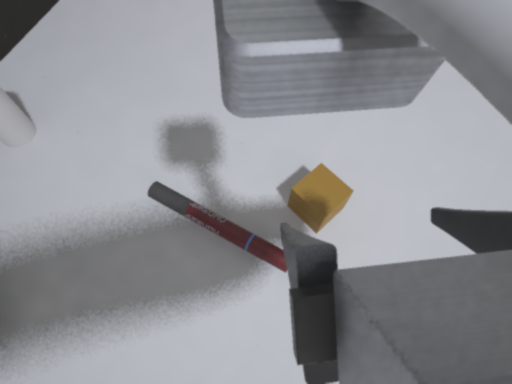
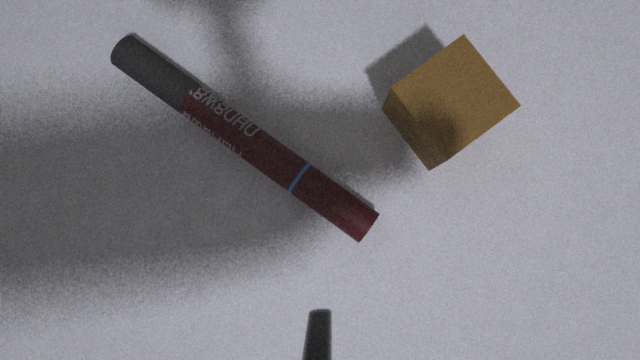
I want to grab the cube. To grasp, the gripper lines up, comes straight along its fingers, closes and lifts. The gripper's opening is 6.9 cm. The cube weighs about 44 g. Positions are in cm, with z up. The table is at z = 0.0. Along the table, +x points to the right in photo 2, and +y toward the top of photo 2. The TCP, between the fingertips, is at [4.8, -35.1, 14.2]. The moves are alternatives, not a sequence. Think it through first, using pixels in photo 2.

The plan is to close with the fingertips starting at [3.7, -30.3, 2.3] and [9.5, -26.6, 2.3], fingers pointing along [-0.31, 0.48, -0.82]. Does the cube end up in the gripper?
Open fingertips: [385, 153] and [521, 66]
Their height above the table: 2.3 cm
Way in: clear.
The fingers overlap it by 2.0 cm from their tips.
Width at the pads: 3.7 cm
Once gripped, the pads press on it head-on.
Weight: about 44 g
Center of mass: [444, 107]
The pads can hold that.
Answer: Yes.

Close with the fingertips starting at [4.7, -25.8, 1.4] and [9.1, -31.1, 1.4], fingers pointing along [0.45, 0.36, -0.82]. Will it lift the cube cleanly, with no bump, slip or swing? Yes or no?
Open fingertips: [405, 56] and [506, 175]
Their height above the table: 1.4 cm
Way in: clear.
The fingers overlap it by 3.1 cm from their tips.
Width at the pads: 3.7 cm
Once gripped, the pads press on it head-on.
Weight: about 44 g
Center of mass: [444, 107]
The pads can hold that.
Answer: Yes

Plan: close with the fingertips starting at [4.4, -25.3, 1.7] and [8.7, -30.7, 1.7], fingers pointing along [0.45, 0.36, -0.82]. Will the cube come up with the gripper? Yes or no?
Open fingertips: [398, 44] and [501, 164]
Their height above the table: 1.7 cm
Way in: clear.
The fingers overlap it by 2.7 cm from their tips.
Width at the pads: 3.7 cm
Once gripped, the pads press on it head-on.
Weight: about 44 g
Center of mass: [444, 107]
The pads can hold that.
Answer: Yes

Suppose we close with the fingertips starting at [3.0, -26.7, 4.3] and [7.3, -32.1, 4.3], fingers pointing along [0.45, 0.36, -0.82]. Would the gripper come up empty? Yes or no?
Open fingertips: [371, 53] and [488, 191]
Their height above the table: 4.3 cm
Way in: clear.
Between the pads: nothing. They close 0.5 cm short of it.
Answer: Yes
